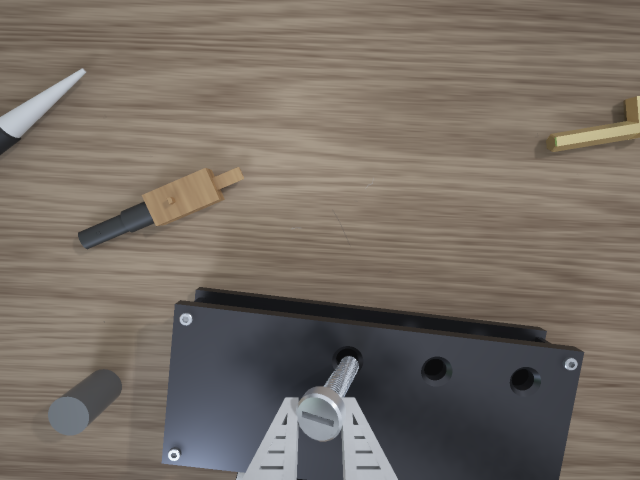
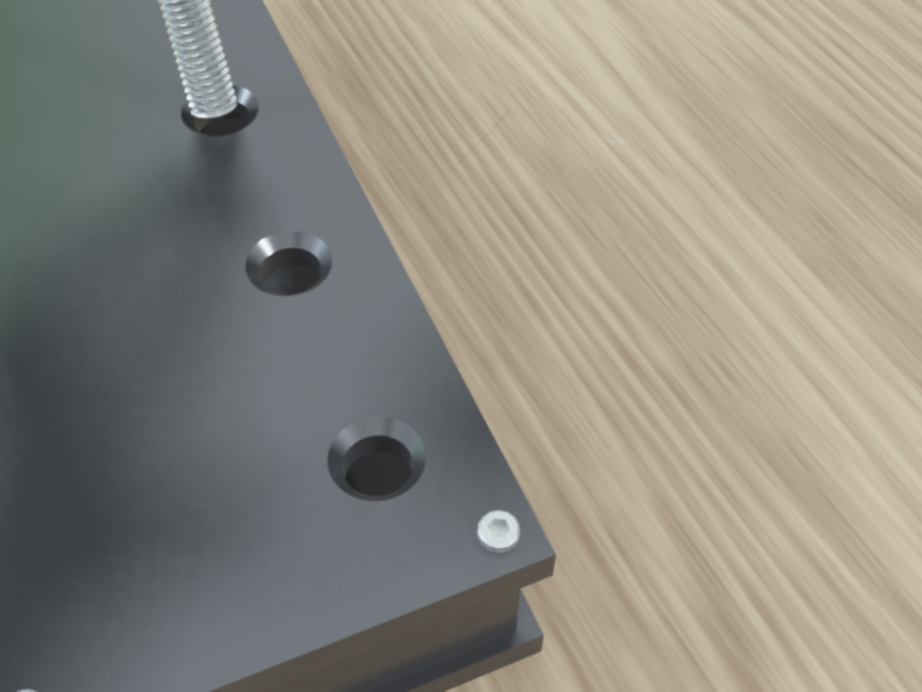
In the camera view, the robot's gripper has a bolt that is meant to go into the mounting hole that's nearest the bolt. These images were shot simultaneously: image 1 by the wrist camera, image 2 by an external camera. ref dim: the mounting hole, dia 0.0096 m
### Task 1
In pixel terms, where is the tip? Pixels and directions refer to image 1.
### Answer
(349, 364)
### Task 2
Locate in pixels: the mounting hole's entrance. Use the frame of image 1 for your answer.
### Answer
(347, 361)
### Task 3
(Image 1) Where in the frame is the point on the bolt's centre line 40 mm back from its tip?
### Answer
(318, 416)
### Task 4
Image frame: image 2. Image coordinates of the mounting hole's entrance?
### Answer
(219, 109)
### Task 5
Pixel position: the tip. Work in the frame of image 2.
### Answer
(214, 108)
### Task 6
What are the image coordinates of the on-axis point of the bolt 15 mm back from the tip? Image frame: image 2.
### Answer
(190, 22)
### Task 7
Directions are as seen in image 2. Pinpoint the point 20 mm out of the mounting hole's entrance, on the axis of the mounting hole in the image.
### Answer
(199, 11)
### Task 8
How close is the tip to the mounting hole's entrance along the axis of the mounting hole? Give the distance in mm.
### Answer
1.3 mm
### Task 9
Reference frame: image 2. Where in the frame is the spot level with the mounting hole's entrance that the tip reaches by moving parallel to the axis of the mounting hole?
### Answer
(216, 114)
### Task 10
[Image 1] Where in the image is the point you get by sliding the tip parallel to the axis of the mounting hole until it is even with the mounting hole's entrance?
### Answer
(349, 363)
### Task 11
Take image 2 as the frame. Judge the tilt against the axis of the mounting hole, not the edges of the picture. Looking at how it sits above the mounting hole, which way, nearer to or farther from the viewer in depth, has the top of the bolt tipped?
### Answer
Away from the viewer
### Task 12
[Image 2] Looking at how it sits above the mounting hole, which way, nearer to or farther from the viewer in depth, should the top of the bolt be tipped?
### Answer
Toward the viewer
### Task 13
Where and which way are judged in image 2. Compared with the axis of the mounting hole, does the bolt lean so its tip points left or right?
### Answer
Right
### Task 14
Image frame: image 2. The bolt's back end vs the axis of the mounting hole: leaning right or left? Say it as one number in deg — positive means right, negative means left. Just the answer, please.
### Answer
-4
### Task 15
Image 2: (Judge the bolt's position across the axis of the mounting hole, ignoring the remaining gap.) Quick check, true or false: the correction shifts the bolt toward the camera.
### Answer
False
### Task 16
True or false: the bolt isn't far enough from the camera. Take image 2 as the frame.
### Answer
True
